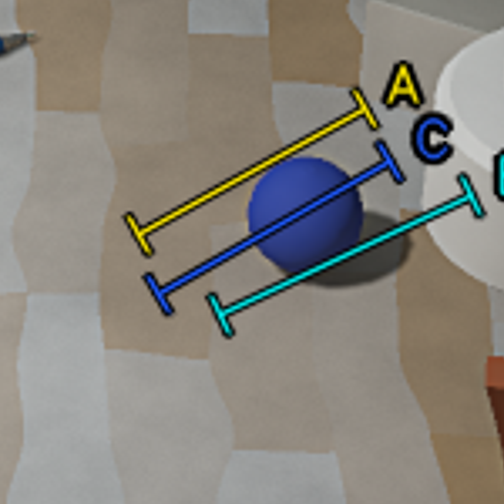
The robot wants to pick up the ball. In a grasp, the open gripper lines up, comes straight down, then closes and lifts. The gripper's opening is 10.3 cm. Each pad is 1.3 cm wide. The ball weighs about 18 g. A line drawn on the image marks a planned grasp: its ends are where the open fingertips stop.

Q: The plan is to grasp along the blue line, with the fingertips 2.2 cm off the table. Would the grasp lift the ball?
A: Yes
